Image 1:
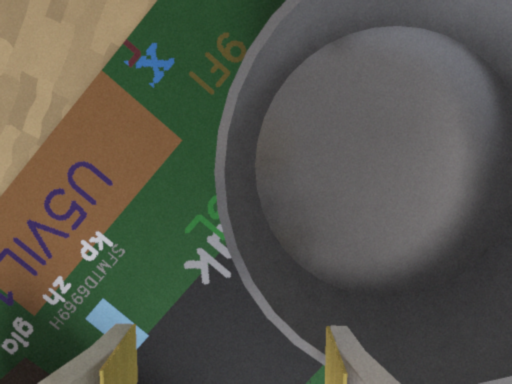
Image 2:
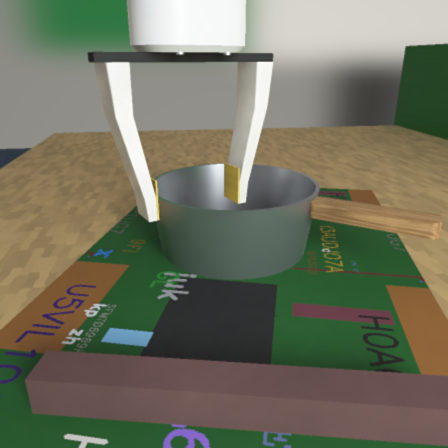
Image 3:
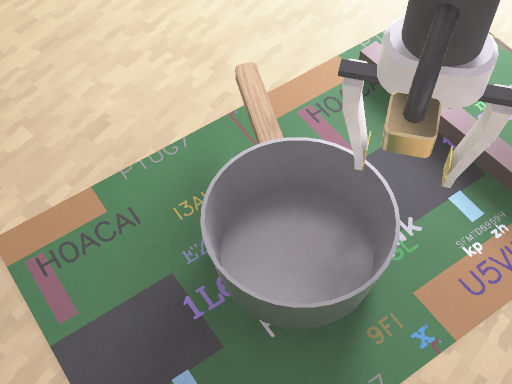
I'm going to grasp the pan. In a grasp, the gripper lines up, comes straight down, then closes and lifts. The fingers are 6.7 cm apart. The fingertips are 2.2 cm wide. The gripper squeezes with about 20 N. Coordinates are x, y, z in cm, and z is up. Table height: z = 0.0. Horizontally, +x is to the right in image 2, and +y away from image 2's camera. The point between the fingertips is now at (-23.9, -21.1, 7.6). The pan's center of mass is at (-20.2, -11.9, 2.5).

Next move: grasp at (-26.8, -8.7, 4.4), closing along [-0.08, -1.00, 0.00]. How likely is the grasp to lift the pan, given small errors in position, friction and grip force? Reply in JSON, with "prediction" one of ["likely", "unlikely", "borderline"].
{"prediction": "unlikely"}
